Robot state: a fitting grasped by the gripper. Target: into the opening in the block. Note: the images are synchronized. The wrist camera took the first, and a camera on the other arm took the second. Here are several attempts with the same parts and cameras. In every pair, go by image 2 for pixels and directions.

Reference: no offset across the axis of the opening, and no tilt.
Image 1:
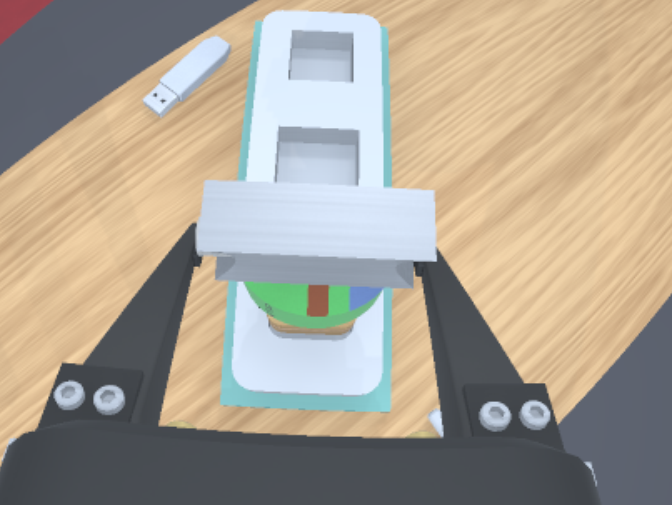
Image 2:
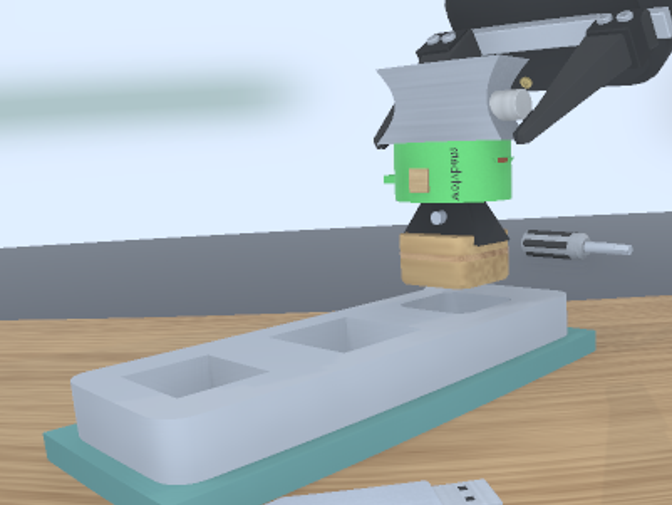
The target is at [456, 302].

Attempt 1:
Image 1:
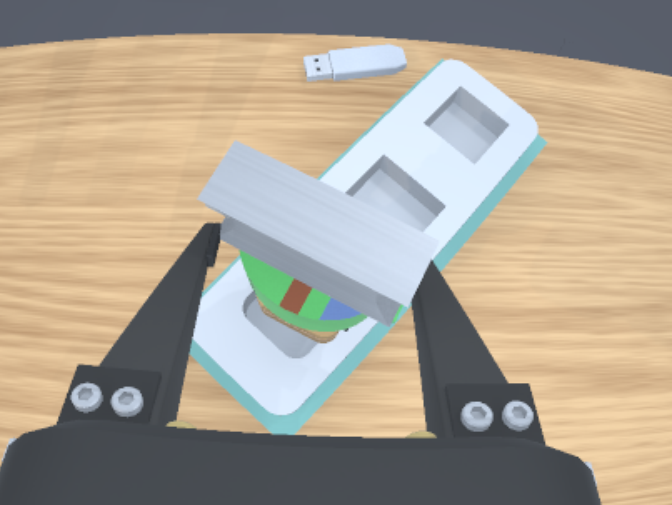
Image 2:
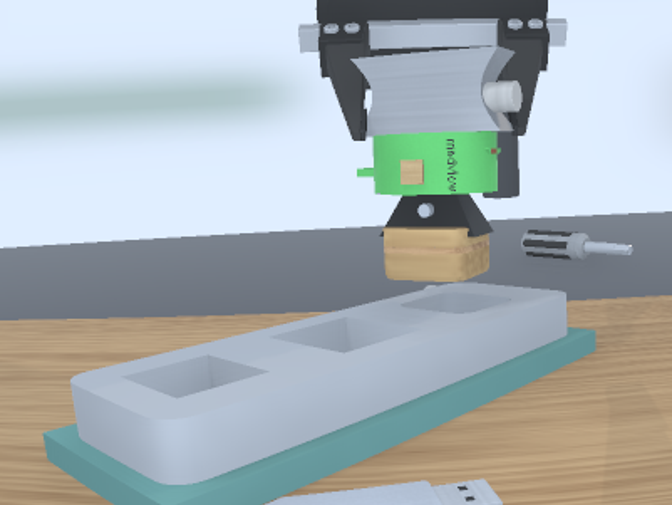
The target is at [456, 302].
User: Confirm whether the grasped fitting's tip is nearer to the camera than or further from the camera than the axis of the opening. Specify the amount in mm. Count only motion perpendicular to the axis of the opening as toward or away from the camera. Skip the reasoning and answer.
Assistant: 3.1 mm nearer

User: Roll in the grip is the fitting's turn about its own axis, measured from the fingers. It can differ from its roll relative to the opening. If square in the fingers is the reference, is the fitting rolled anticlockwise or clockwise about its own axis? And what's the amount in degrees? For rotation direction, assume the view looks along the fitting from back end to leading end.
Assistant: 26 deg clockwise

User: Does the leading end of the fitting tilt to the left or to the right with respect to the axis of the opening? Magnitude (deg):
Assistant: 0 deg

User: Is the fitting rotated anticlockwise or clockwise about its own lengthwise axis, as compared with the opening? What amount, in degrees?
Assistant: 15 deg anticlockwise

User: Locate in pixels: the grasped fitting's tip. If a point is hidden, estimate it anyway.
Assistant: [438, 274]

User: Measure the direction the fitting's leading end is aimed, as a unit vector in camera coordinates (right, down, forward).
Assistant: [0.02, 0.99, 0.12]

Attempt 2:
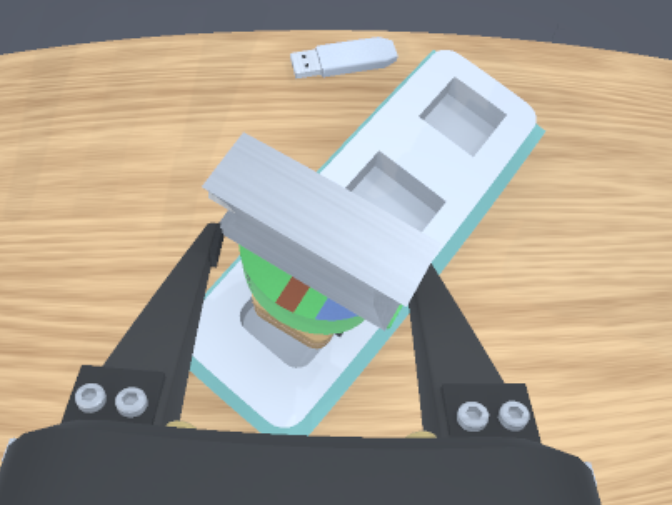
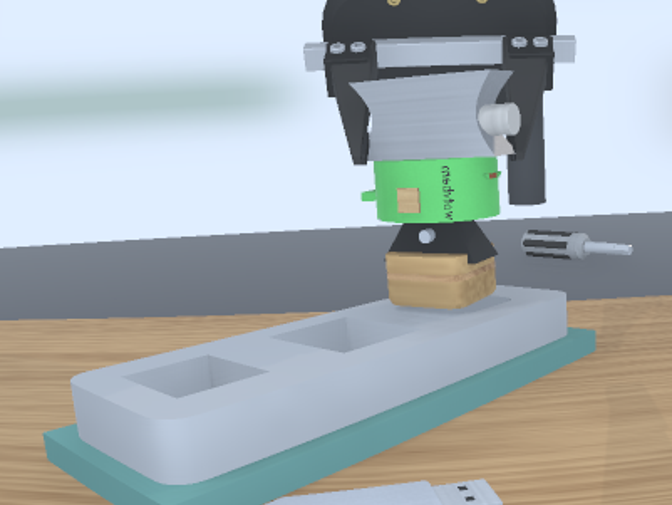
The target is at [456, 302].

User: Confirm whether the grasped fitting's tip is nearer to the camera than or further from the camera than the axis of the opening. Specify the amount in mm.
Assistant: 5.1 mm nearer

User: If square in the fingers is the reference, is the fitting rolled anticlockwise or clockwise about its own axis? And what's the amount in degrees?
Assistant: 29 deg clockwise

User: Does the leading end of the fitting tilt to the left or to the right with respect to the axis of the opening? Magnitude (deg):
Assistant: 2 deg right

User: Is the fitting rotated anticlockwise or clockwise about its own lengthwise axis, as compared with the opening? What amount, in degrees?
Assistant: 9 deg anticlockwise

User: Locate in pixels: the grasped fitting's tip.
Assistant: [443, 297]

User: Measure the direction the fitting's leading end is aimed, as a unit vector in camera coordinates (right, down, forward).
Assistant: [0.05, 0.99, 0.16]

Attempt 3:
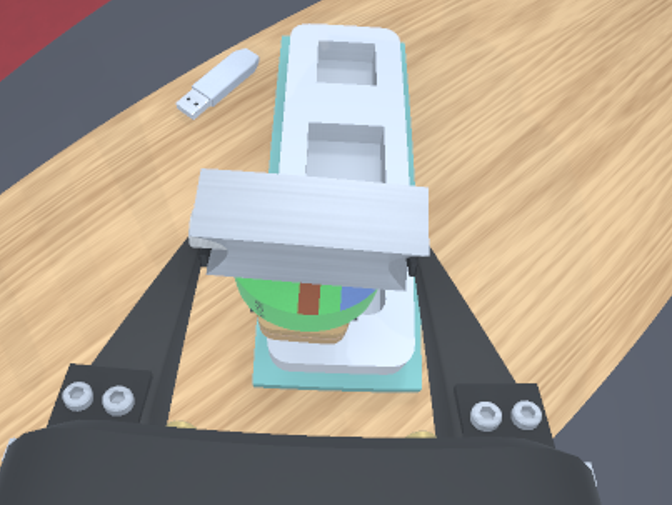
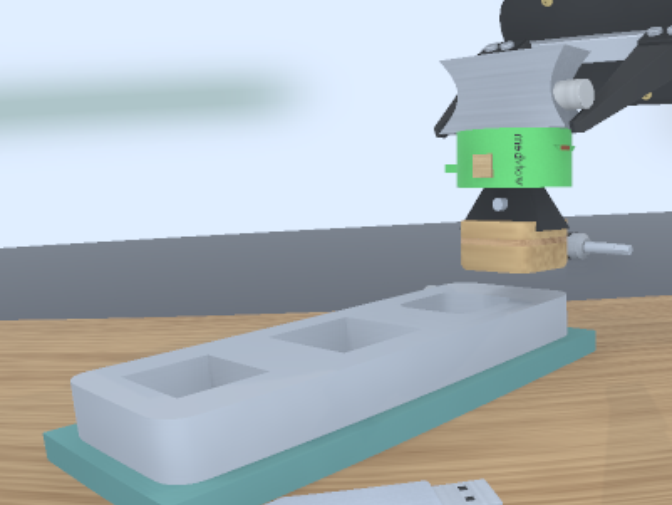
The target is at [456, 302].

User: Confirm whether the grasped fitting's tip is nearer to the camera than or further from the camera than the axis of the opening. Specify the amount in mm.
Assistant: 3.6 mm further

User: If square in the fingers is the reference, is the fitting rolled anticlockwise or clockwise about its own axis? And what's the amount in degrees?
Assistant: 2 deg clockwise

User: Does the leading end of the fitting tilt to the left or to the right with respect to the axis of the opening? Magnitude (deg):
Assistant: 1 deg left

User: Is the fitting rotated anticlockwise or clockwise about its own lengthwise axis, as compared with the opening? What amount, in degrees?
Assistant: 2 deg clockwise

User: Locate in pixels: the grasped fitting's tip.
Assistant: [514, 267]

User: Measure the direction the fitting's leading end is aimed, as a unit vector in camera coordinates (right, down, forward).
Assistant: [0.01, 1.00, 0.07]

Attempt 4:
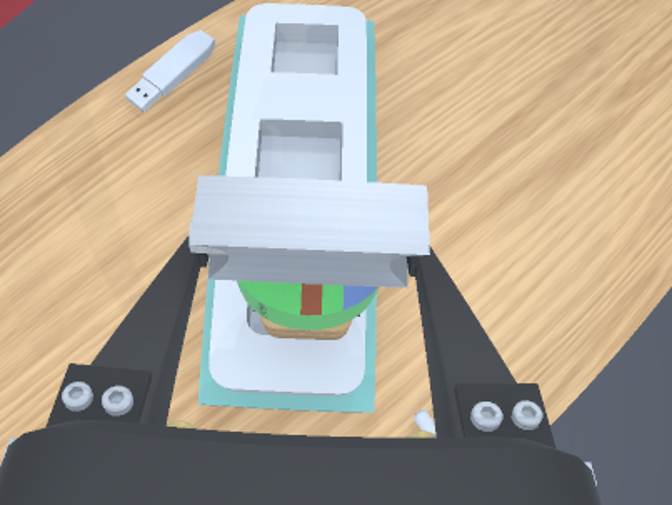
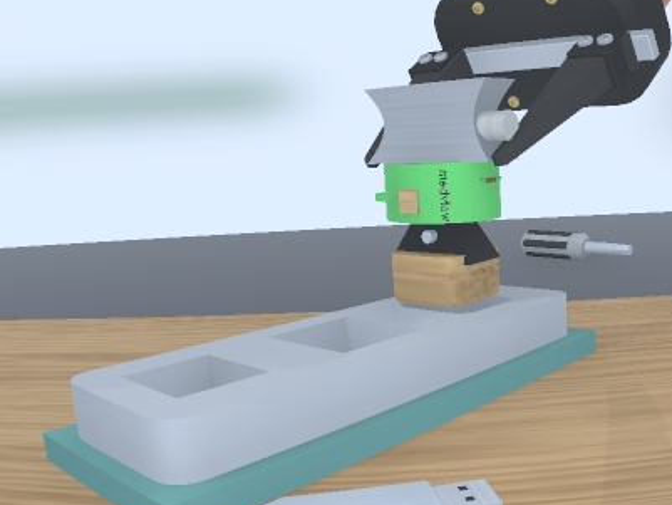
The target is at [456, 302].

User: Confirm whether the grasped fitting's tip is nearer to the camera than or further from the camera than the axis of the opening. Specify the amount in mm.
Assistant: 4.8 mm further

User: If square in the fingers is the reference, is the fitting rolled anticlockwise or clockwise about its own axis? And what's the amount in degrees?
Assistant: 0 deg

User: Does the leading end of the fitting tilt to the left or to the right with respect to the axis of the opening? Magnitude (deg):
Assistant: 1 deg right

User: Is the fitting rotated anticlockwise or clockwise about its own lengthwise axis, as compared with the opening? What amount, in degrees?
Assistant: 0 deg

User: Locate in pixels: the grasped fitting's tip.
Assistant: [447, 296]

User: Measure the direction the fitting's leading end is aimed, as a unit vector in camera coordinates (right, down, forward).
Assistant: [0.04, 0.99, 0.14]

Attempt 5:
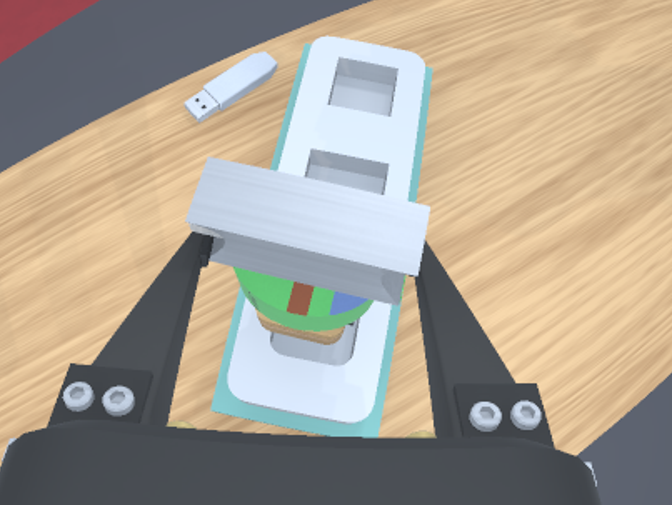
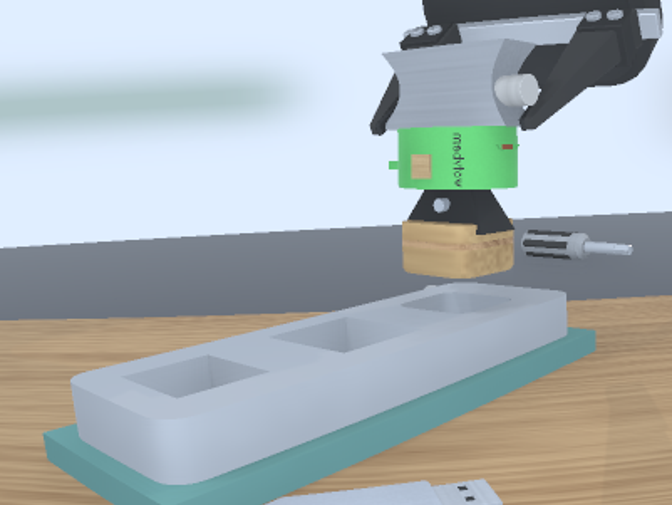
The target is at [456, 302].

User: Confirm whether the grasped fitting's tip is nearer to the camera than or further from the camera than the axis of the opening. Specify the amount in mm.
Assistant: 6.0 mm nearer

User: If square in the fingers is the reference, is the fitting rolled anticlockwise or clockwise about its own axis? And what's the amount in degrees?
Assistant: 12 deg clockwise

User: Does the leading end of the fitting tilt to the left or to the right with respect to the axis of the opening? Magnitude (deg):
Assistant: 1 deg left

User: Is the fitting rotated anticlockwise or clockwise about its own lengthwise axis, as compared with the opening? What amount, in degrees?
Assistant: 2 deg clockwise

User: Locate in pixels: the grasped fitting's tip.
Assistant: [458, 269]

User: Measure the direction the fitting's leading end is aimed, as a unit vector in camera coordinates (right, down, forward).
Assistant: [0.01, 0.99, 0.13]
